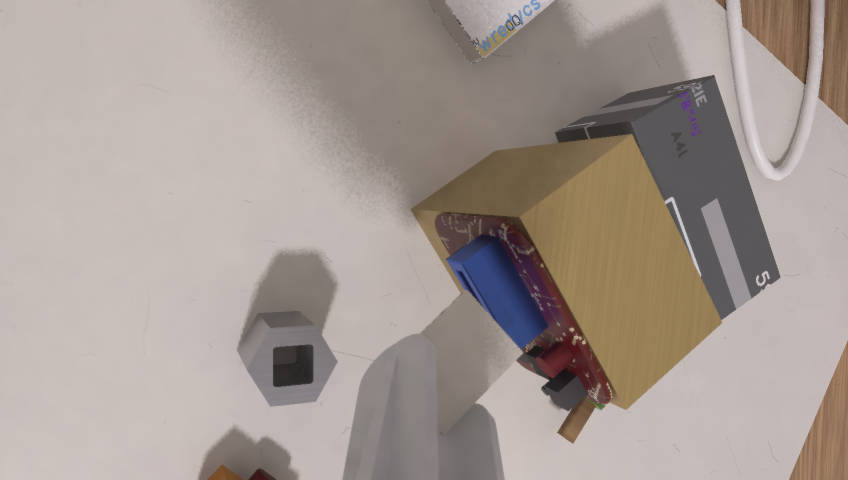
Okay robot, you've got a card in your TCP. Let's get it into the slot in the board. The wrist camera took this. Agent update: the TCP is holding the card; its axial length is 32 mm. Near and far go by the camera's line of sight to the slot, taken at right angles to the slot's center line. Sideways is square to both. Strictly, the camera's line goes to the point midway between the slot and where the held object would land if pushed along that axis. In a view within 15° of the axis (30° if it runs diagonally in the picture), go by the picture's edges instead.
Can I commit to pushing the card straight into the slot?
No. Swing the card's tail end 7° toward the top of the picture and 3° nearer to the camera, pivoting on its leading end. Twist it 14° clockwise, as seen from its tail end. Move the card 6 mm toward the top of the picture and 11 mm further from the camera. Then push it straight in.
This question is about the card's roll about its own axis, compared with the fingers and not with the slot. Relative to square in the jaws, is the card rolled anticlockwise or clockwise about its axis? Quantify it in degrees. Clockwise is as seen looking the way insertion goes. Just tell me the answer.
14° anticlockwise
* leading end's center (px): (494, 320)
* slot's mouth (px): (480, 306)
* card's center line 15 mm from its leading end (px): (456, 358)
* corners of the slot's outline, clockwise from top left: (457, 271), (462, 272), (503, 341), (497, 339)
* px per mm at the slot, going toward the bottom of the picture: 3.4
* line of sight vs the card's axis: 76°
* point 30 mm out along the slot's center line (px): (400, 368)
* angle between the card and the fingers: 62°
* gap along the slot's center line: 2 mm
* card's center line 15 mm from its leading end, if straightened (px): (453, 353)
